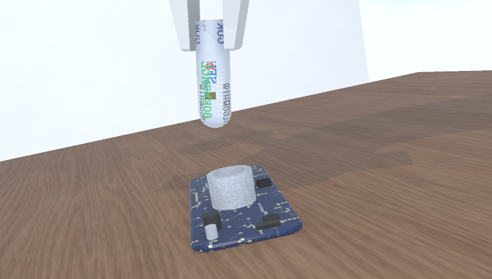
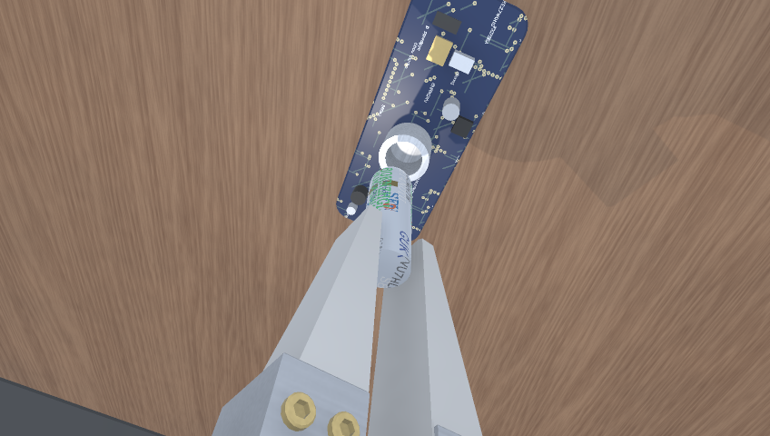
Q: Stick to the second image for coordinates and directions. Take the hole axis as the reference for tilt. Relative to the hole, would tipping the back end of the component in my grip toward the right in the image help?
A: No
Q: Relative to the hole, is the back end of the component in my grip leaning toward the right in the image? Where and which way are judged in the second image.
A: Yes
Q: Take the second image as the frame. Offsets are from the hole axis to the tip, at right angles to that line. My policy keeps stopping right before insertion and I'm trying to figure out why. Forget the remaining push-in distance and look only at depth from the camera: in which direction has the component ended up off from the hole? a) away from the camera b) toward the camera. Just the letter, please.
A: b
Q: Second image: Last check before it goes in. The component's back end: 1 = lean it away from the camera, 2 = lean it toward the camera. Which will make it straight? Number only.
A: 2
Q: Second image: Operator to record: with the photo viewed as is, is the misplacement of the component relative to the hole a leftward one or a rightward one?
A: Leftward
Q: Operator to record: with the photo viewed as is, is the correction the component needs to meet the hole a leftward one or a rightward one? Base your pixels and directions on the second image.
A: Rightward
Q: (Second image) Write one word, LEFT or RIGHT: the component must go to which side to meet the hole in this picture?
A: RIGHT
